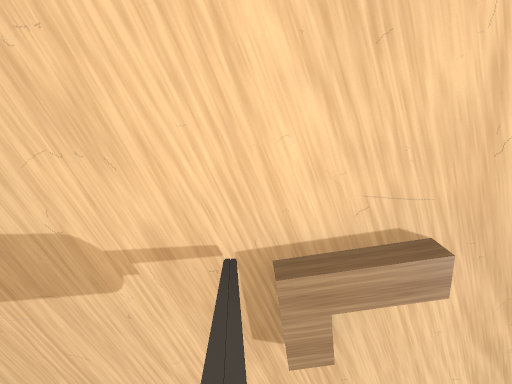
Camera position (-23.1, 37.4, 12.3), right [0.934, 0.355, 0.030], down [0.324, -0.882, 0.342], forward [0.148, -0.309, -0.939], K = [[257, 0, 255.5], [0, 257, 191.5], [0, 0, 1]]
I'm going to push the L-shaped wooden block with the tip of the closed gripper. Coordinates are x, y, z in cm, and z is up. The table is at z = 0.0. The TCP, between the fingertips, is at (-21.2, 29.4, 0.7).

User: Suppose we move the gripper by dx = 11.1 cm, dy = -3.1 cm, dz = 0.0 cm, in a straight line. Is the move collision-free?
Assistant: No.
